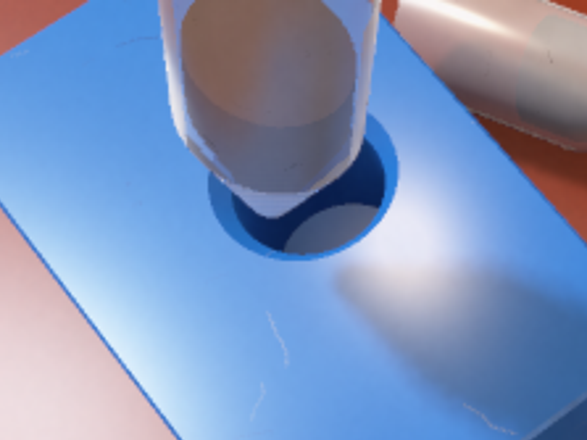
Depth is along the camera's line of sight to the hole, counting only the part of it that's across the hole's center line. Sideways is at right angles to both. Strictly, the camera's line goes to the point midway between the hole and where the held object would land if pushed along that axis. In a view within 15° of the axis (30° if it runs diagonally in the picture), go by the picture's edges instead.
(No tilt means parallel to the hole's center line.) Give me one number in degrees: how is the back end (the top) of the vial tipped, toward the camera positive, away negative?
+11°

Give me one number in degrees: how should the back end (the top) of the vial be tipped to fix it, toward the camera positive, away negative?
-11°

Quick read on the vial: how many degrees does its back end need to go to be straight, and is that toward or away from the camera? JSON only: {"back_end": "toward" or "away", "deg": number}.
{"back_end": "away", "deg": 11}

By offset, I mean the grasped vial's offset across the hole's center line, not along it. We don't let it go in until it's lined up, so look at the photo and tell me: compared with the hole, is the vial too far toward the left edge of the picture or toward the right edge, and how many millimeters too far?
Toward the left edge, 4.5 mm

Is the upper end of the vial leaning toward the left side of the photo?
No

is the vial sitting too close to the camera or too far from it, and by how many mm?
too close to the camera, 8.0 mm

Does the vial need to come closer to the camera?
No.
